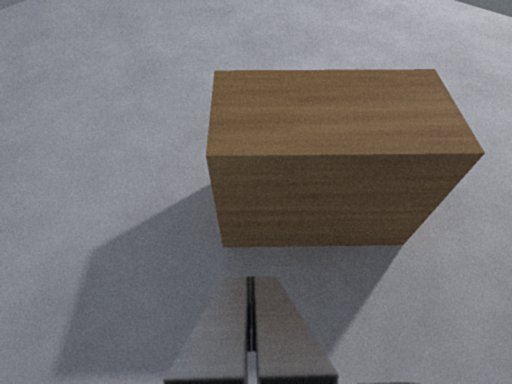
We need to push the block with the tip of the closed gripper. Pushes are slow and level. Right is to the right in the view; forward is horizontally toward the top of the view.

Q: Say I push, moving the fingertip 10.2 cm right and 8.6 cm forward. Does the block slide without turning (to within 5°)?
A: No

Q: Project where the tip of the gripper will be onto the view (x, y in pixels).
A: [464, 117]
